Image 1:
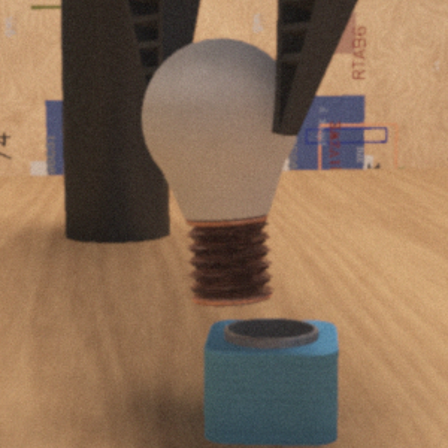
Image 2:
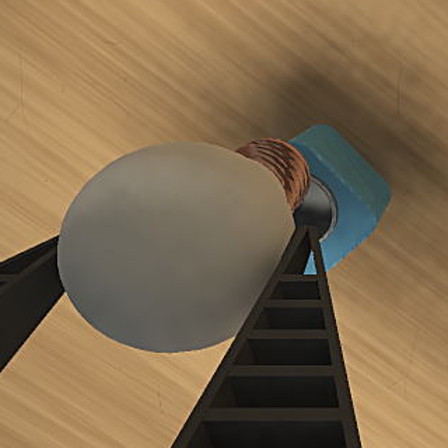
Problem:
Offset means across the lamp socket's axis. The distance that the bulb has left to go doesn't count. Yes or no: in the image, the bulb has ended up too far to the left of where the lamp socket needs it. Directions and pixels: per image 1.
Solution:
Yes
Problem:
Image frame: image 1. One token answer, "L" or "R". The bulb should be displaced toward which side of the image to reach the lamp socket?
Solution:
R
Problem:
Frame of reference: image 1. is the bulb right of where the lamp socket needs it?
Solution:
no
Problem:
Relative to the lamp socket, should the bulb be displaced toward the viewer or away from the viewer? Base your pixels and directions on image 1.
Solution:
Away from the viewer
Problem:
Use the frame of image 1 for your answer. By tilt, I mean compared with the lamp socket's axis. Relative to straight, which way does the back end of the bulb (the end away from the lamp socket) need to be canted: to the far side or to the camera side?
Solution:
Camera side
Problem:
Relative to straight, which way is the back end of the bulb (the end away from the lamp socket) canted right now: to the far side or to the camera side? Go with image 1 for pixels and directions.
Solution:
Far side
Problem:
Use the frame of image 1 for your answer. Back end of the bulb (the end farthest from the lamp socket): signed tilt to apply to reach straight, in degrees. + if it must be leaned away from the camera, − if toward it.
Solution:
-2°
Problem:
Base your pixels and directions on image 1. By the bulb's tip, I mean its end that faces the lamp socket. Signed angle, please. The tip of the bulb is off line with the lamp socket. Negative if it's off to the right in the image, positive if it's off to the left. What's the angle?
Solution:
-3°
